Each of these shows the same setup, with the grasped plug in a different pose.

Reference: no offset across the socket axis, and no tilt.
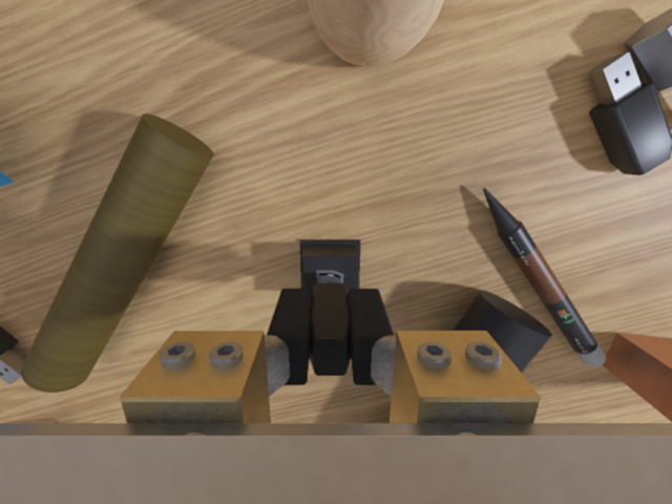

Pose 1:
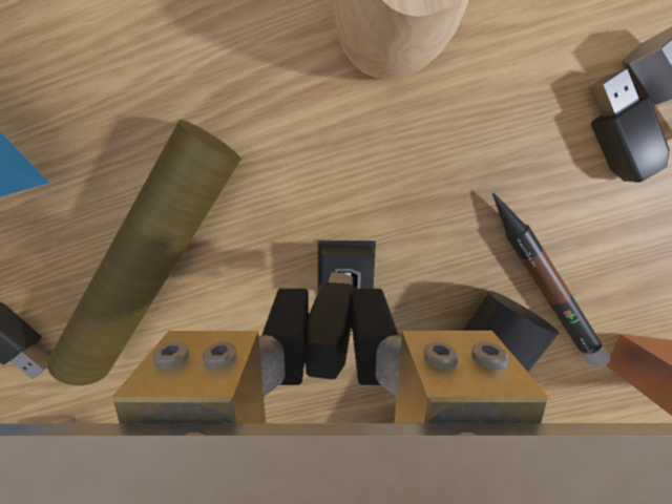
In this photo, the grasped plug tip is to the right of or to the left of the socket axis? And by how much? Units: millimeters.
2.2 mm left
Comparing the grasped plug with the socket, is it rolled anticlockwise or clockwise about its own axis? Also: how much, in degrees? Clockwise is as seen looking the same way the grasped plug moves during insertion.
1° anticlockwise
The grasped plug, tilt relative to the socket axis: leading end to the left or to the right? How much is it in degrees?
10° right
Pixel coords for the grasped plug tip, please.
(341, 282)
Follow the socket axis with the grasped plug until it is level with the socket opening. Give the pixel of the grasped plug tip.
(341, 274)
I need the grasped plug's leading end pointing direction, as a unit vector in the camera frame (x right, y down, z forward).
[0.16, -0.37, 0.92]

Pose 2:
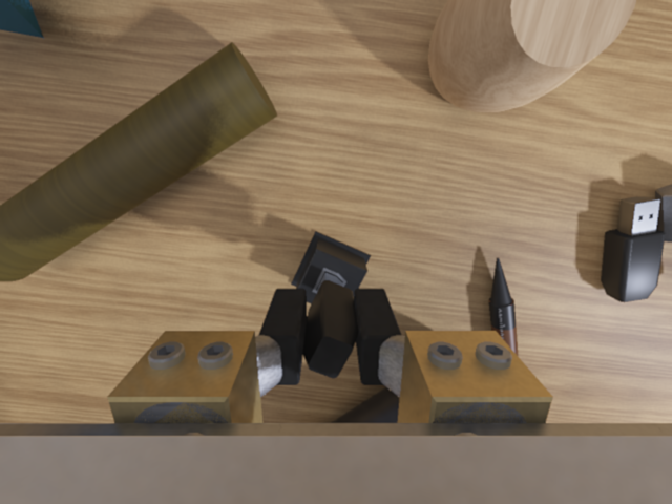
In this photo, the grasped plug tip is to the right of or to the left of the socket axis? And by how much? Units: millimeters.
0.0 mm
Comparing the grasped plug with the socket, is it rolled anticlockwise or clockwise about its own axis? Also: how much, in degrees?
0°
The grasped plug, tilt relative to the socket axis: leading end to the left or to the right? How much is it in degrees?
0°
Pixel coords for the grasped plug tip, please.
(330, 285)
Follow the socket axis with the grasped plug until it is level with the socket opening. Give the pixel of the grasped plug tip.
(330, 284)
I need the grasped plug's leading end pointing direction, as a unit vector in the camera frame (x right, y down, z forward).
[0.00, -0.31, 0.95]

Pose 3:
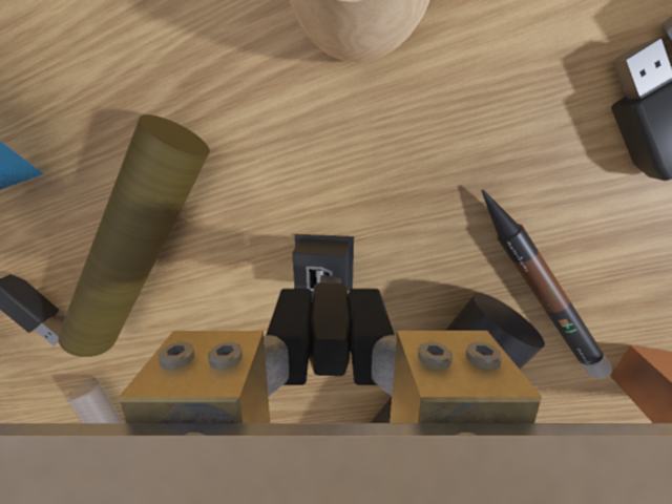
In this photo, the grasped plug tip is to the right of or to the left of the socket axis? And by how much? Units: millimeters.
4.4 mm right
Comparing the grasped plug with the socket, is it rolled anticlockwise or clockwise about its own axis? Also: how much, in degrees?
2° clockwise
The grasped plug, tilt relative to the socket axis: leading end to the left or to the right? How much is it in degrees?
6° left
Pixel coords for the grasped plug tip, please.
(330, 285)
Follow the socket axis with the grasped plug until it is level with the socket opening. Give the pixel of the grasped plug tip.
(331, 278)
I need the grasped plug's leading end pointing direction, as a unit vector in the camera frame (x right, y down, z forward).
[0.00, -0.31, 0.95]

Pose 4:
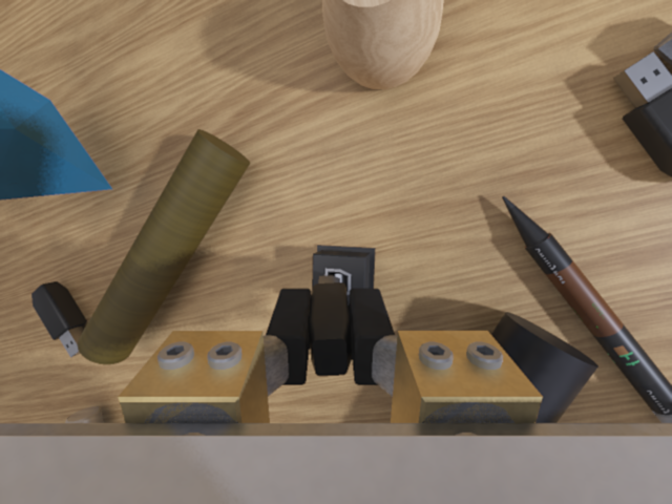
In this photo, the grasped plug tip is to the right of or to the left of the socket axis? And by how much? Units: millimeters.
1.9 mm left
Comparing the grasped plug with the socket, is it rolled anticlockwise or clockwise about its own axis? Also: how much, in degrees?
3° anticlockwise
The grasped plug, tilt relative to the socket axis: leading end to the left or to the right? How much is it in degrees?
14° left
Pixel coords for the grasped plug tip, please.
(330, 285)
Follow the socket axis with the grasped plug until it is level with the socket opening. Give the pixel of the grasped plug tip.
(332, 283)
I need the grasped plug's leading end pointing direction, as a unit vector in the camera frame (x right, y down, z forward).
[0.00, -0.31, 0.95]

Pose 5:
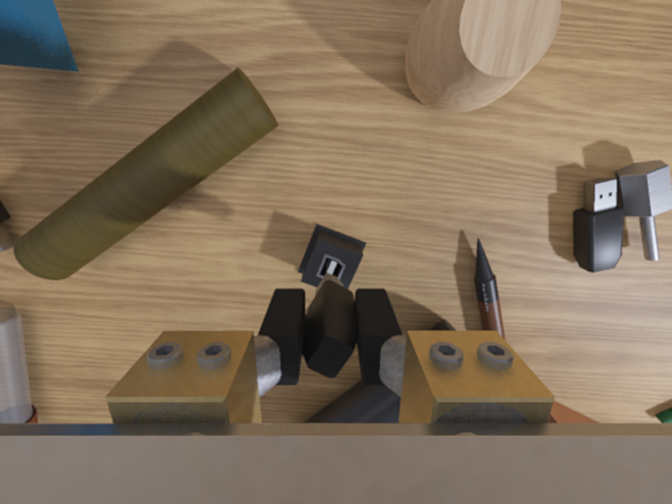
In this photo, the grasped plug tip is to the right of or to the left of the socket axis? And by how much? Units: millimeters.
0.6 mm left
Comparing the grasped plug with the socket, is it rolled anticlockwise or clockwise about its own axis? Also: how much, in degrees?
9° clockwise
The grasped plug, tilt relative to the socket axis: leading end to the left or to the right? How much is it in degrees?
0°
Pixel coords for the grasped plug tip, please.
(330, 285)
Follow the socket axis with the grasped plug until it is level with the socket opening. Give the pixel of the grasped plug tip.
(330, 266)
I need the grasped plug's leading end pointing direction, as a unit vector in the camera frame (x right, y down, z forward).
[0.00, -0.31, 0.95]

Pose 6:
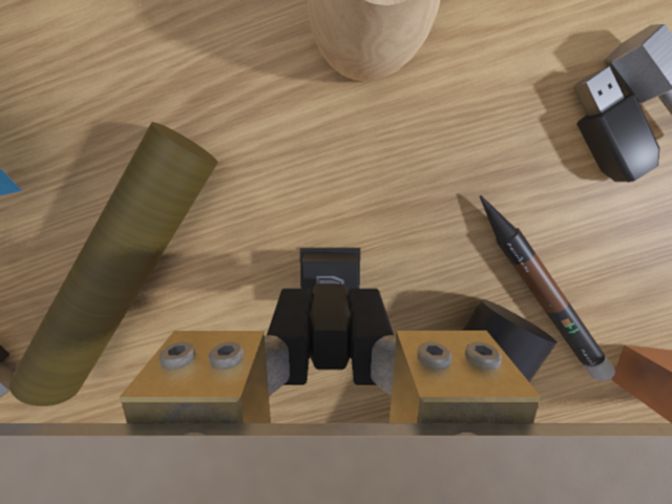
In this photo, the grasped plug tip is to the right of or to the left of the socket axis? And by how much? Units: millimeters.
0.0 mm
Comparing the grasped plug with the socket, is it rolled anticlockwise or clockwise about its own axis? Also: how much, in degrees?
0°
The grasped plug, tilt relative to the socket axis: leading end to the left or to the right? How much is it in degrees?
0°
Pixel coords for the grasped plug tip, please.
(330, 290)
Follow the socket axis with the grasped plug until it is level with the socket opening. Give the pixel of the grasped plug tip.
(330, 289)
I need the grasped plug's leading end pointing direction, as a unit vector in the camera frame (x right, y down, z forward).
[0.00, -0.21, 0.98]
